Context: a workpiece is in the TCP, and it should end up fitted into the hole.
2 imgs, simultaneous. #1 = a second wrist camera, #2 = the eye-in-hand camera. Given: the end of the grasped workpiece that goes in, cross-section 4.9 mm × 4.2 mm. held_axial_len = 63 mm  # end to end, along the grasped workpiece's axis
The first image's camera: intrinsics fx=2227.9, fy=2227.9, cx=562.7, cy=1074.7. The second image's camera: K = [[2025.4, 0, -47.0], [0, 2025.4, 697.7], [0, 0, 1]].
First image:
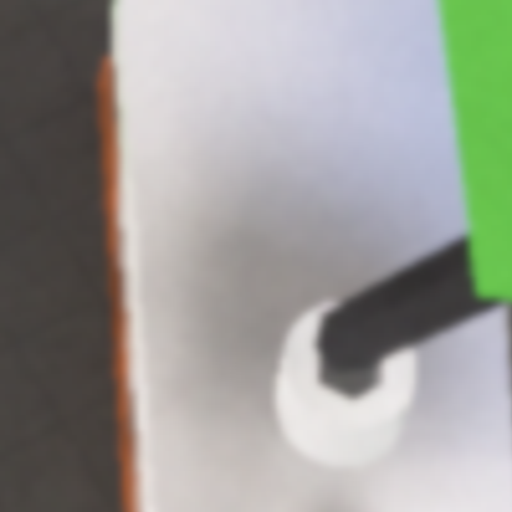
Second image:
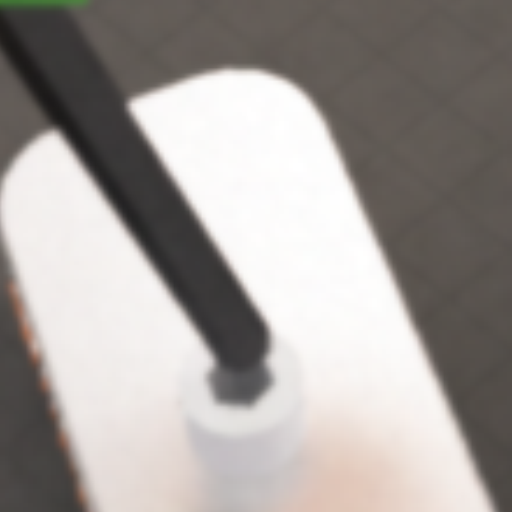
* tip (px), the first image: (342, 341)
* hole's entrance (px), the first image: (350, 365)
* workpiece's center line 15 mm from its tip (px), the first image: (430, 297)
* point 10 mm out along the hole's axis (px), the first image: (364, 299)
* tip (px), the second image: (247, 350)
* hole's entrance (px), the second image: (240, 378)
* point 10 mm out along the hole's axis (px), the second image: (230, 306)
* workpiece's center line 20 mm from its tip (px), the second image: (128, 171)
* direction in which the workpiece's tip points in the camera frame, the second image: [0.50, 0.47, 0.72]
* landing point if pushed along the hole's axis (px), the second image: (251, 375)
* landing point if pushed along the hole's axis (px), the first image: (338, 364)

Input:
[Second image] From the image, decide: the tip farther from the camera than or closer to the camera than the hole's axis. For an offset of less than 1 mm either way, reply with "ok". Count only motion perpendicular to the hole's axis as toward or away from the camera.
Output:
ok

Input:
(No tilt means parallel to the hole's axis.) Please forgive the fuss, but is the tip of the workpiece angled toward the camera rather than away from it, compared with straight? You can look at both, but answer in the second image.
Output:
Yes

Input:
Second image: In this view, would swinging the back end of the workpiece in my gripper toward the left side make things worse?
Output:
Yes

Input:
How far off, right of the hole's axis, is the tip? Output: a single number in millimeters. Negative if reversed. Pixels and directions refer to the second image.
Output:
0.8

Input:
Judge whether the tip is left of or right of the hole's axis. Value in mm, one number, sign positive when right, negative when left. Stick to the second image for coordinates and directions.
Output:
0.8

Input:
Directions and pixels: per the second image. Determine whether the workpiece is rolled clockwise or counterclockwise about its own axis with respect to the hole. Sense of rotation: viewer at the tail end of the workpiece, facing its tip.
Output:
clockwise

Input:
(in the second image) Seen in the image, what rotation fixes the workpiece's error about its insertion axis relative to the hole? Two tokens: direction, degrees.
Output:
anticlockwise 15

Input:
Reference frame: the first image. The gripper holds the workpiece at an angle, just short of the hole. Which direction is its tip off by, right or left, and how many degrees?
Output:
Left, 19 degrees

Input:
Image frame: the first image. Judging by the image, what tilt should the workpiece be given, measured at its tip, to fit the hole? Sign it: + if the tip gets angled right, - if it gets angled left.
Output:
19°

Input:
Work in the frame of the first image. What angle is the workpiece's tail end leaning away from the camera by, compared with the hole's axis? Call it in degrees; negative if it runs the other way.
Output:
-10
